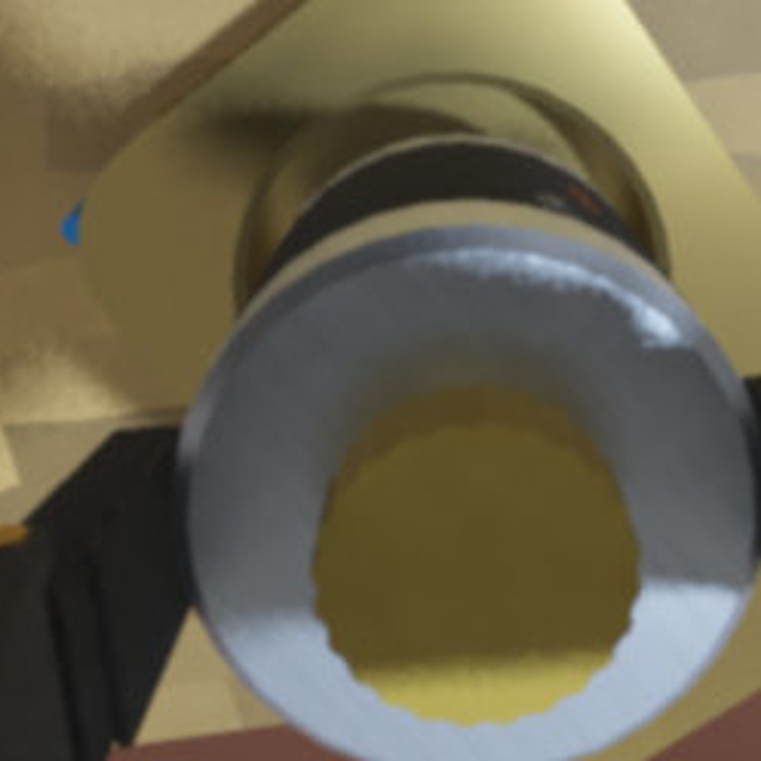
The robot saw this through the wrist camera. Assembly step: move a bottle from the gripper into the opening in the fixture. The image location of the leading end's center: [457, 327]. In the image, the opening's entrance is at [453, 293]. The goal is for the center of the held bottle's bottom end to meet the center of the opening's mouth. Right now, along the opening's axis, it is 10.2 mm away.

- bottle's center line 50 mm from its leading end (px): [466, 435]
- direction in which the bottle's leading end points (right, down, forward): [-0.03, -0.29, 0.96]
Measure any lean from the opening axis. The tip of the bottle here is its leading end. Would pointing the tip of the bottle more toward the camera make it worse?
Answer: No
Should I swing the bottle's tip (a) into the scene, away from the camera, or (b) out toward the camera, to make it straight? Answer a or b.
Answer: b
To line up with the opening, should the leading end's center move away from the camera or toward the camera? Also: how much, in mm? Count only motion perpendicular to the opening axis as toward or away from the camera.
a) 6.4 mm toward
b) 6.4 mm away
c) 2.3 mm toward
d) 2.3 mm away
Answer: c
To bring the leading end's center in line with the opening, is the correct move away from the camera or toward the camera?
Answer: toward
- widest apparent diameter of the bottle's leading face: 361 px
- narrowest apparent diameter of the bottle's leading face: 346 px
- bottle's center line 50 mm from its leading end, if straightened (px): [470, 469]
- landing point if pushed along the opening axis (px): [455, 306]
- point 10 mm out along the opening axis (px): [455, 313]
